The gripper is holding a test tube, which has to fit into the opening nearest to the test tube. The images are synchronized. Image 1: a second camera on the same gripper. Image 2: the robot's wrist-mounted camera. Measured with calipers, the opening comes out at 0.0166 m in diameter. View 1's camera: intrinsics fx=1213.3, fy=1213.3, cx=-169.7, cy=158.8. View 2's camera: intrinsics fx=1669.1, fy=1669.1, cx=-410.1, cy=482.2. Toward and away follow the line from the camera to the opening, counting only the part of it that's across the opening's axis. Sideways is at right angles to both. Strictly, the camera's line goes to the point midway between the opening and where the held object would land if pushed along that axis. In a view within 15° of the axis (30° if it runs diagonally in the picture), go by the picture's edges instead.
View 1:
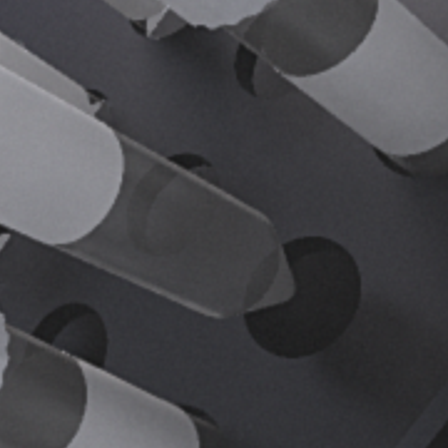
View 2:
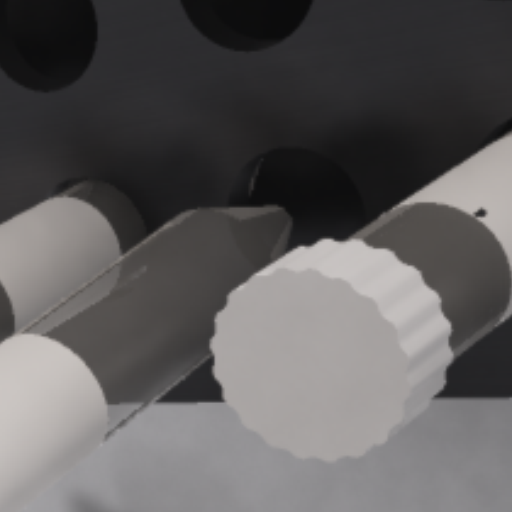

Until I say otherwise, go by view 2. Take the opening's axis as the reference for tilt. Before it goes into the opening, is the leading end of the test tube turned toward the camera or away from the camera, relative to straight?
toward
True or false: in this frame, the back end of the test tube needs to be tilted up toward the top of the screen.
True
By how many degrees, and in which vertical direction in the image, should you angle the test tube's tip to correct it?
3.9° down
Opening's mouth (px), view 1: (300, 296)
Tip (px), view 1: (282, 288)
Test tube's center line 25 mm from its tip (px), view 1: (167, 231)
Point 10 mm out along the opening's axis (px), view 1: (254, 268)
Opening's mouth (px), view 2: (294, 217)
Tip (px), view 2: (277, 220)
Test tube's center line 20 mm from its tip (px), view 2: (177, 297)
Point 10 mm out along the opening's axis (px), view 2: (248, 246)
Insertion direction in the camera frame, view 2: [0.74, -0.40, 0.54]
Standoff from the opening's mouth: 3 mm
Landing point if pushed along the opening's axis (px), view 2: (290, 212)
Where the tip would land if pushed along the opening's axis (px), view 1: (294, 296)
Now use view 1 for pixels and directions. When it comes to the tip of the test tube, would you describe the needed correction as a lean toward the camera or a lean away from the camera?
Toward
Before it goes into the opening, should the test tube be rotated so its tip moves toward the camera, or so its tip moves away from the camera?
It should be rotated so its tip moves toward the camera.
